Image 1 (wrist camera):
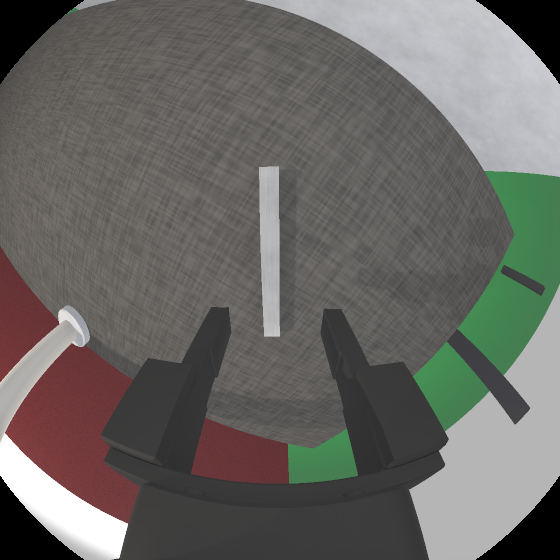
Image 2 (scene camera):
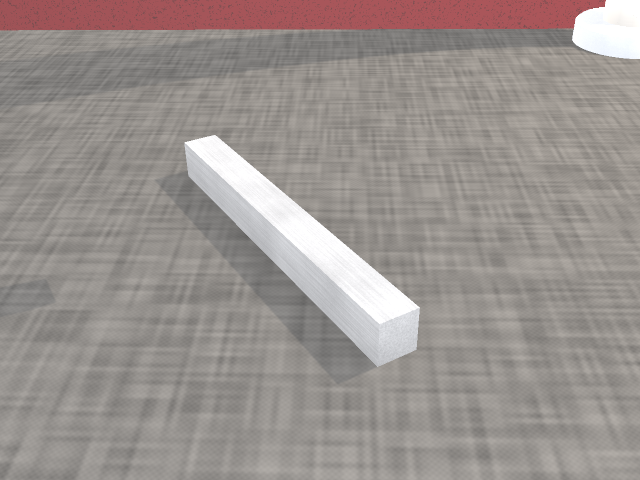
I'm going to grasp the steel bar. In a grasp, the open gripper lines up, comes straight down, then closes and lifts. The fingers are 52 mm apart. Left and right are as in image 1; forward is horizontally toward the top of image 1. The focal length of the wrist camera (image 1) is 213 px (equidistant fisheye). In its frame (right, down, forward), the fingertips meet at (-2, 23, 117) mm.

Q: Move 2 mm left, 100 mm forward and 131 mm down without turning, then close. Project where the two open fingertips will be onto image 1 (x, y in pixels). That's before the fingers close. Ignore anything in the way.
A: (250, 167) and (299, 167)

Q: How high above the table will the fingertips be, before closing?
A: 8 mm

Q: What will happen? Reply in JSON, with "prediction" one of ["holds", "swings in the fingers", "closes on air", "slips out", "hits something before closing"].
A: {"prediction": "swings in the fingers"}

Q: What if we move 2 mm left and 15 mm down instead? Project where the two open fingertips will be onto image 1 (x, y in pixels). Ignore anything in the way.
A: (231, 307) and (314, 308)

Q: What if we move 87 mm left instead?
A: (115, 312) and (176, 319)

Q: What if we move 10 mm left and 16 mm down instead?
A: (220, 306) and (302, 307)

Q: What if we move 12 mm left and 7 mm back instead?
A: (212, 329) and (300, 332)

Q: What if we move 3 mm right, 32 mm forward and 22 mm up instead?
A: (219, 282) and (346, 284)

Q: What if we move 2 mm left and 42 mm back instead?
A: (234, 371) and (311, 372)

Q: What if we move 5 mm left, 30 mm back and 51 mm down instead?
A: (239, 317) and (301, 318)
